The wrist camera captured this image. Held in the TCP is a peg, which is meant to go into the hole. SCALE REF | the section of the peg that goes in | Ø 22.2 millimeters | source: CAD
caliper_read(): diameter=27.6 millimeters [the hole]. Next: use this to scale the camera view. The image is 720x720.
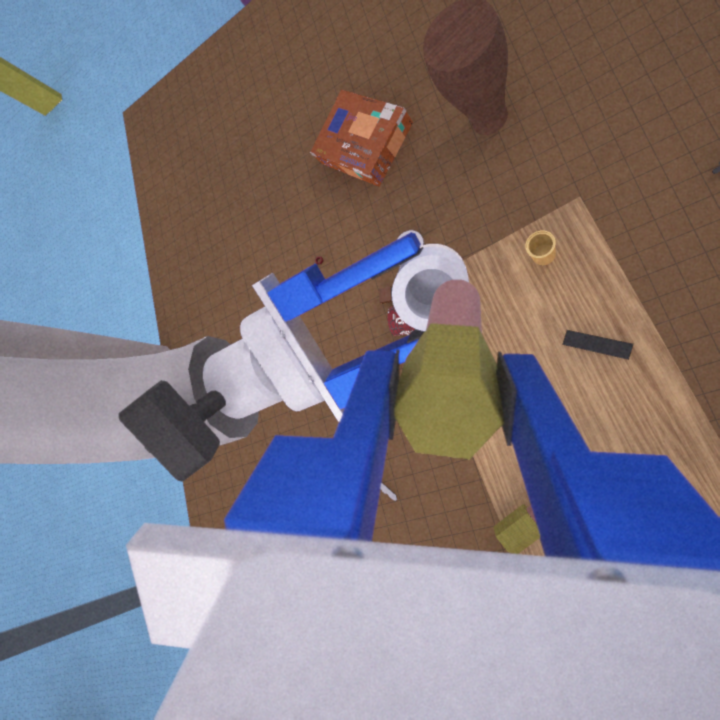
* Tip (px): [456, 301]
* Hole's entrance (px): [430, 294]
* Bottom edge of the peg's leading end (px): [454, 323]
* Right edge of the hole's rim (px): [457, 295]
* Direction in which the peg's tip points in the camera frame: [0.22, -0.43, 0.87]
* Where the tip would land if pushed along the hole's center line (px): [454, 289]
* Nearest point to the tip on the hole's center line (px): [429, 307]

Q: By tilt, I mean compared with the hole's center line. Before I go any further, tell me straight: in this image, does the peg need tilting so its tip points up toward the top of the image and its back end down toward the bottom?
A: No

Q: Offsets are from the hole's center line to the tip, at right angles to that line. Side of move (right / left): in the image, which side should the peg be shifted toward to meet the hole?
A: Left

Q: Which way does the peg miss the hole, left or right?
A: right

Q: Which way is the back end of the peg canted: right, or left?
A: It's canted left.

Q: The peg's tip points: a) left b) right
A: b

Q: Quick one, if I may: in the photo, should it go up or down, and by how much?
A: Down, 3.3 mm

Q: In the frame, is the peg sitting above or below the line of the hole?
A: Above
